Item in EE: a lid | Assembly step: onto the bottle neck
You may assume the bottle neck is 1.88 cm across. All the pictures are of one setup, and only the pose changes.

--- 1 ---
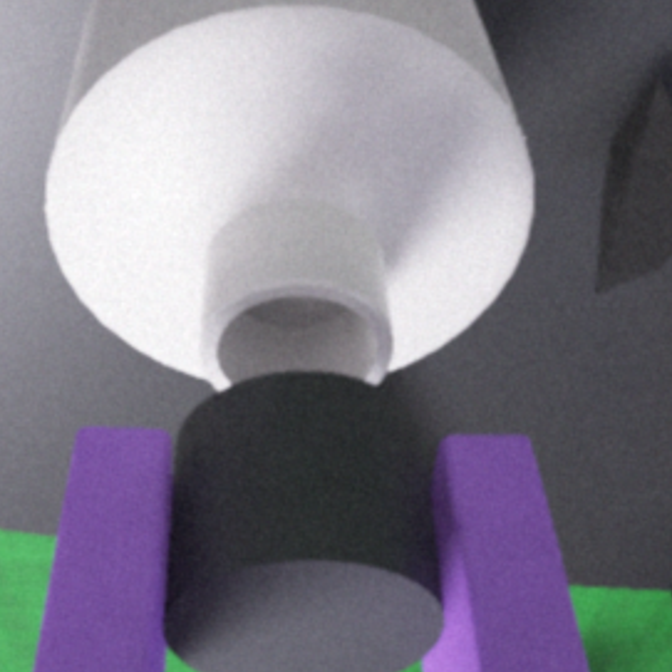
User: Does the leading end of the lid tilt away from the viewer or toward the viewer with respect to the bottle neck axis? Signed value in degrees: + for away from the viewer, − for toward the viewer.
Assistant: 0
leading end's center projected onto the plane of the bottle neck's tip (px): [296, 354]
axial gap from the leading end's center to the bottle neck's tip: 12 mm

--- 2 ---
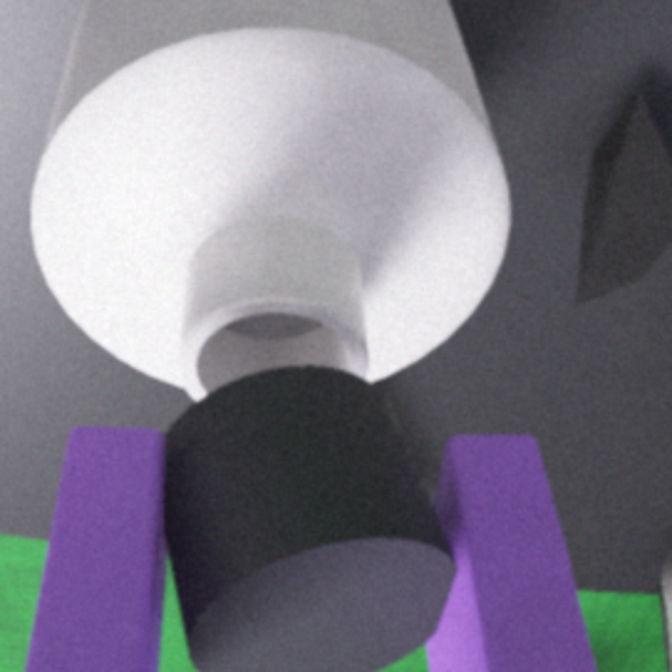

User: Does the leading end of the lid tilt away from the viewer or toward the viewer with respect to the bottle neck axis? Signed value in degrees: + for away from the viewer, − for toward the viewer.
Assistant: 3
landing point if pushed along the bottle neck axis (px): [274, 350]
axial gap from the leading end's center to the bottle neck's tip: 12 mm

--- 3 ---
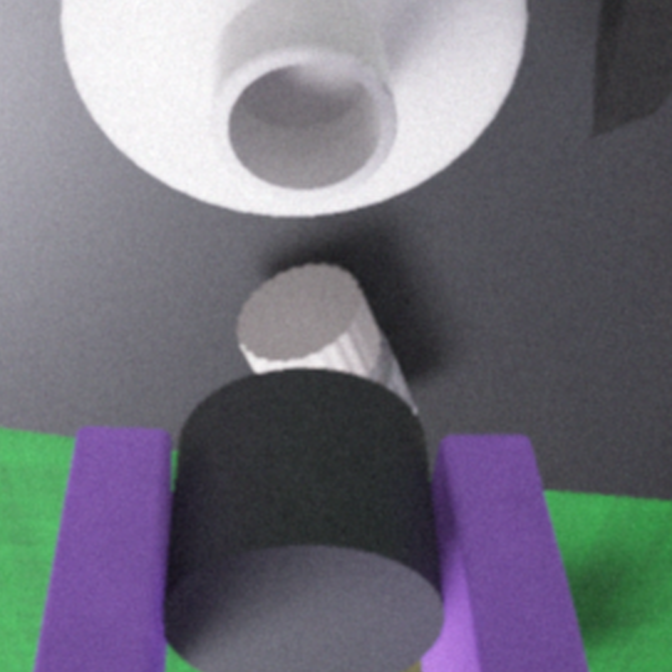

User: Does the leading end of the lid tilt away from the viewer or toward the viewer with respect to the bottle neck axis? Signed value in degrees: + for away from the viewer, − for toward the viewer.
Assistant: 3
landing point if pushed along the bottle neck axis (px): [293, 237]
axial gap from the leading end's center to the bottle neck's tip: 29 mm

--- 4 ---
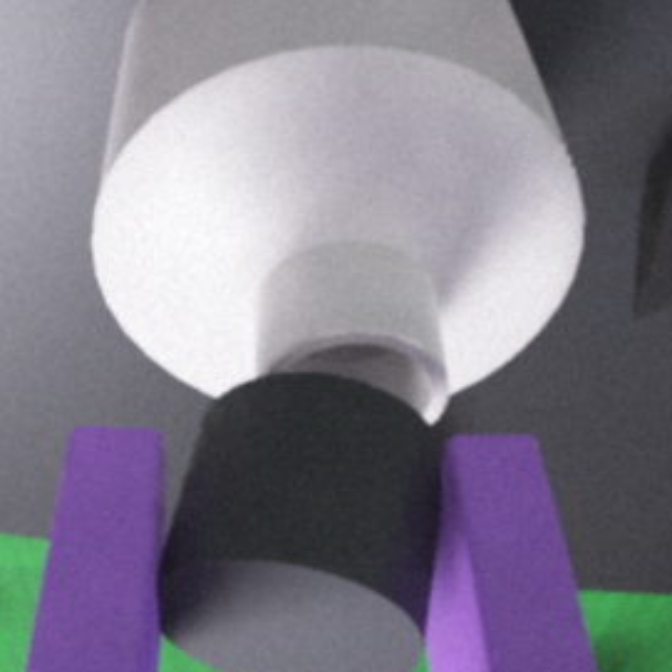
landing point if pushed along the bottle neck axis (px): [318, 379]
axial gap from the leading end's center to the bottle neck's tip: 8 mm

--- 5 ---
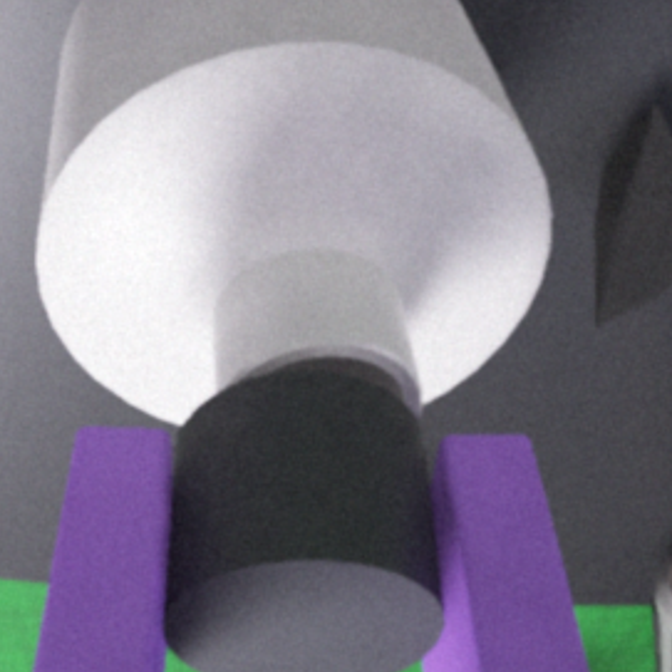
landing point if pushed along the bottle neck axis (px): [296, 422]
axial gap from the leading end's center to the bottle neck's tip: 3 mm

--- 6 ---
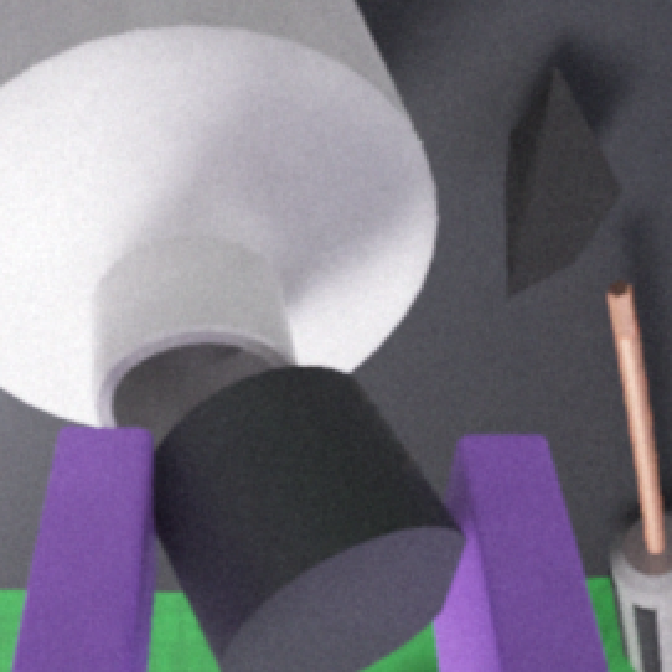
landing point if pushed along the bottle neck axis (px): [251, 417]
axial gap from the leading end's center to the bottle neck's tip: 4 mm

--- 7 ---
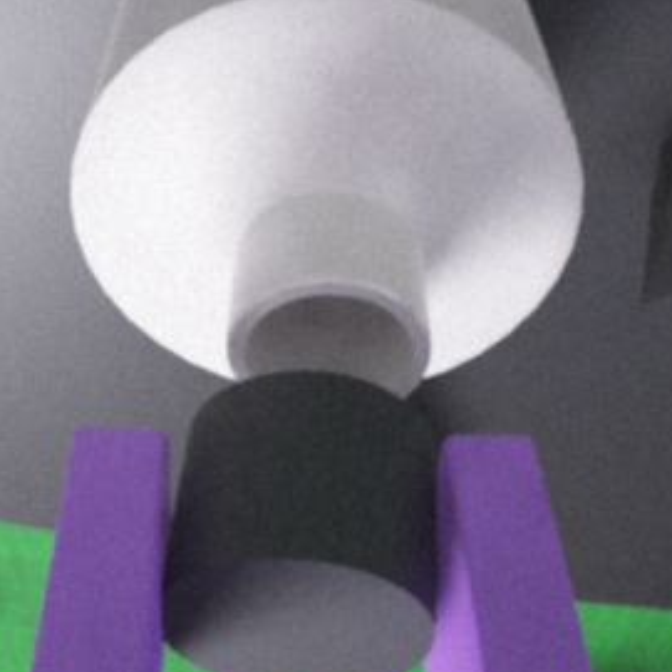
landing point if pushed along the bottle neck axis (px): [312, 385]
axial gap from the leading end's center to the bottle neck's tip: 8 mm

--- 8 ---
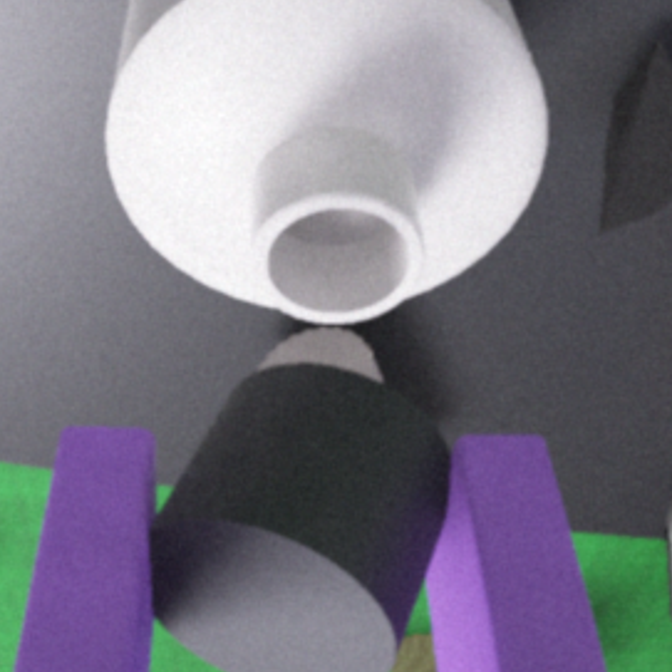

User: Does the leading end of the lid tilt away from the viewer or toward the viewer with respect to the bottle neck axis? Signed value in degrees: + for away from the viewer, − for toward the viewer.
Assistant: 8
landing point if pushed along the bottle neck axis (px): [325, 252]
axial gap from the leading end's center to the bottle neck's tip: 26 mm
